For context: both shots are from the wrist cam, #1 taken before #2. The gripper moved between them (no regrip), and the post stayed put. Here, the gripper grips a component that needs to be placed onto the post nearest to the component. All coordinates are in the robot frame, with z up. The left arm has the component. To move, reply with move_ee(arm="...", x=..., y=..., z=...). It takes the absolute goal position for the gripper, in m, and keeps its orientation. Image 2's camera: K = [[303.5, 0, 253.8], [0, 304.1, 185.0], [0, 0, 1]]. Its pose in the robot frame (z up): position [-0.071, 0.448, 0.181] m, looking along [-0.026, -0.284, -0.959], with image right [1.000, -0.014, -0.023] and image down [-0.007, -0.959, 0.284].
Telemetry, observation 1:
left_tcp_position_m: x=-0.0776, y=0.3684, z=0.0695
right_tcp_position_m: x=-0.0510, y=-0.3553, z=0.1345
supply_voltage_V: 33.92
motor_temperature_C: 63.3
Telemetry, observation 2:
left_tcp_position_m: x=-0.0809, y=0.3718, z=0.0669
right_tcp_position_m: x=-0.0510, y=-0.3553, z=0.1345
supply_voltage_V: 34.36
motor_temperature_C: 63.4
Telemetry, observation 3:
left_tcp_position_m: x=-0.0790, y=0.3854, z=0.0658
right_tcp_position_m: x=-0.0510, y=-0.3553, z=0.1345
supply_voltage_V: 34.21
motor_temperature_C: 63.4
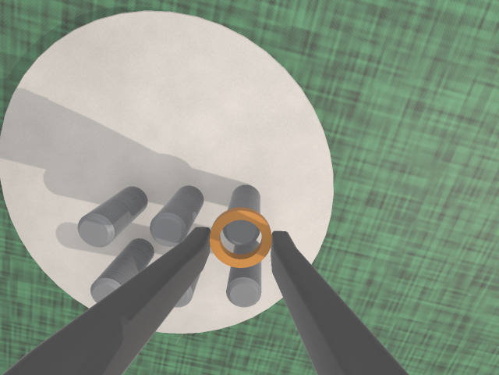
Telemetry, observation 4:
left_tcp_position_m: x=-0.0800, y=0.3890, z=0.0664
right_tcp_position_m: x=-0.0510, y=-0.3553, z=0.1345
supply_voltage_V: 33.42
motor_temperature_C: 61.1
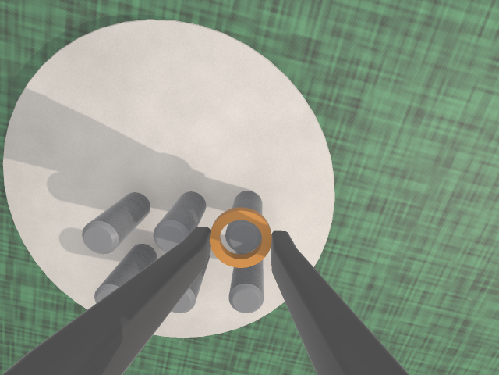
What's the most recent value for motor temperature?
61.1 C

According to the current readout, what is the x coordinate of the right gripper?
-0.0510
